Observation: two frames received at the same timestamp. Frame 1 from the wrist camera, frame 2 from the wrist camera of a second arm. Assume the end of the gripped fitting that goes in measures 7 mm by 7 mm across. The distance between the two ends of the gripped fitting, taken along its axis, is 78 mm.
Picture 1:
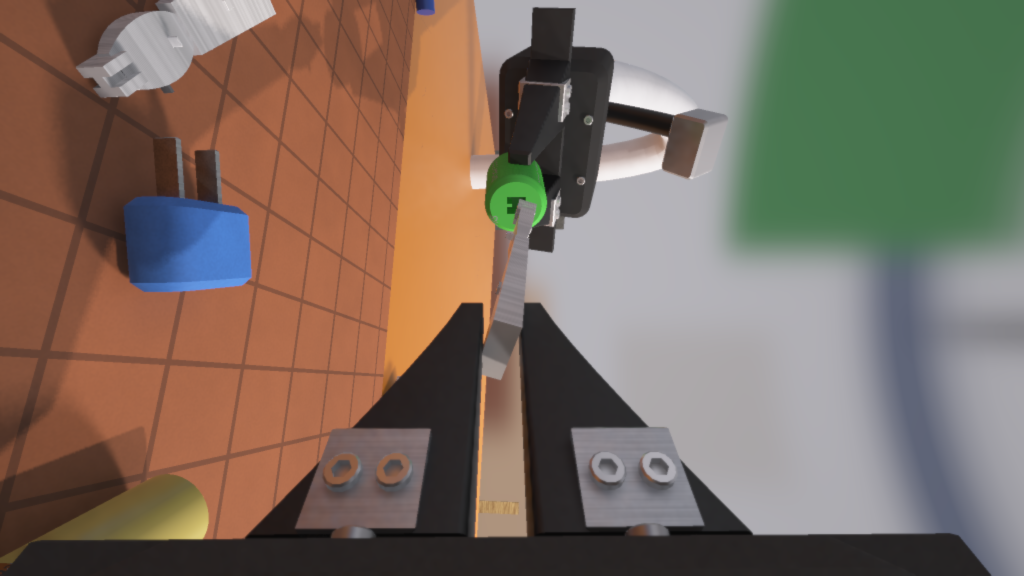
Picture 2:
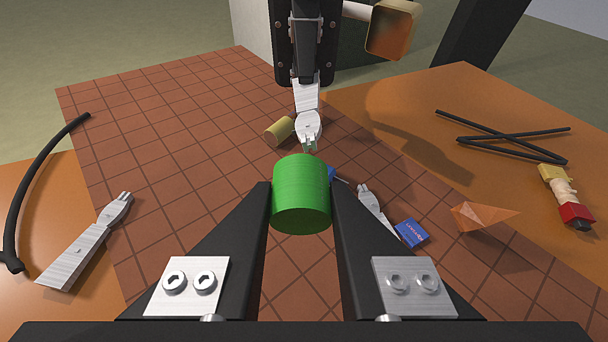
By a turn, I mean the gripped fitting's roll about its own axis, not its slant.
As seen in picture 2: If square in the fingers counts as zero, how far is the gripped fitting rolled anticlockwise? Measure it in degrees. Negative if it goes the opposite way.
15
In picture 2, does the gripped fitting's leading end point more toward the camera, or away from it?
toward
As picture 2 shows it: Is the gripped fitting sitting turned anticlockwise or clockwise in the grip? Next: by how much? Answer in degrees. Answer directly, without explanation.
anticlockwise, 15°
